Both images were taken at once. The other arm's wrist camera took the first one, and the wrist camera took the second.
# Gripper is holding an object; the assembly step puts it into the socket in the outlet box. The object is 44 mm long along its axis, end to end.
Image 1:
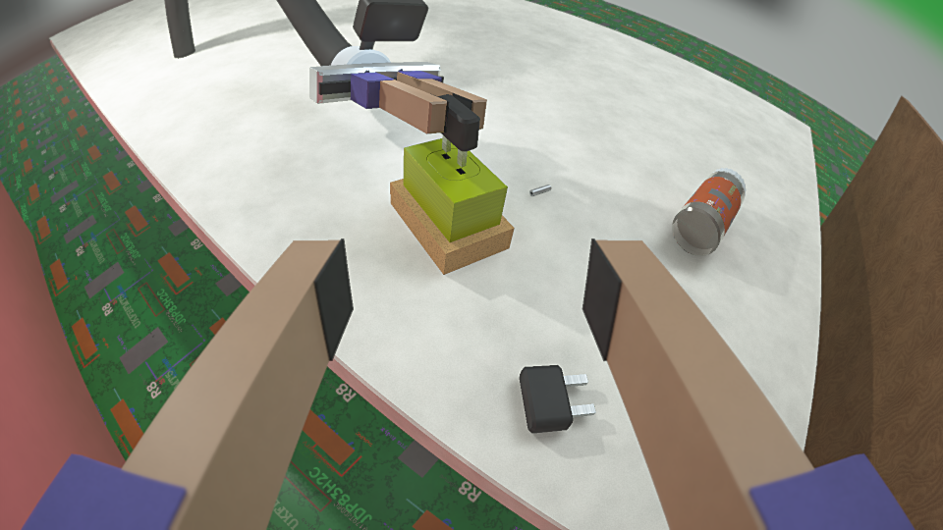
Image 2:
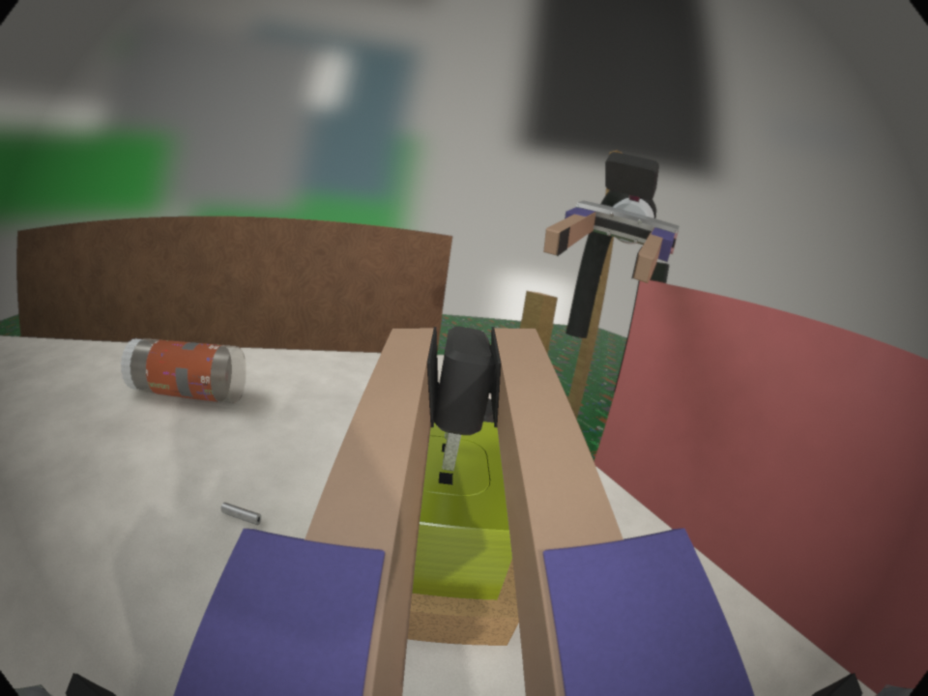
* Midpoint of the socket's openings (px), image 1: (453, 163)
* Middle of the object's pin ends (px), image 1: (453, 157)
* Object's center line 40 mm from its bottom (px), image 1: (456, 111)
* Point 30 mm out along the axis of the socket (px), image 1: (456, 130)
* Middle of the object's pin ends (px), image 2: (448, 450)
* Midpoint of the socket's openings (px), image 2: (446, 462)
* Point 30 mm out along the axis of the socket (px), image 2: (457, 392)
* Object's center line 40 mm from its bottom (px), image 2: (468, 350)
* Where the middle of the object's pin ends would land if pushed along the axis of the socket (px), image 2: (446, 462)
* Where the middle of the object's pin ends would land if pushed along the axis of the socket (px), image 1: (453, 163)
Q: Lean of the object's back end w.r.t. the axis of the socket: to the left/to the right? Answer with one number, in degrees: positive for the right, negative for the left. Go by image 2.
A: +2.5
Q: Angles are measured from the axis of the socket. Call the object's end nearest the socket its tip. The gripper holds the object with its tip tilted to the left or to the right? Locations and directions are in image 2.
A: The tip is tilted to the left.
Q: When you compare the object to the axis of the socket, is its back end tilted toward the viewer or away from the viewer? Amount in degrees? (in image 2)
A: Toward, 0.2 degrees
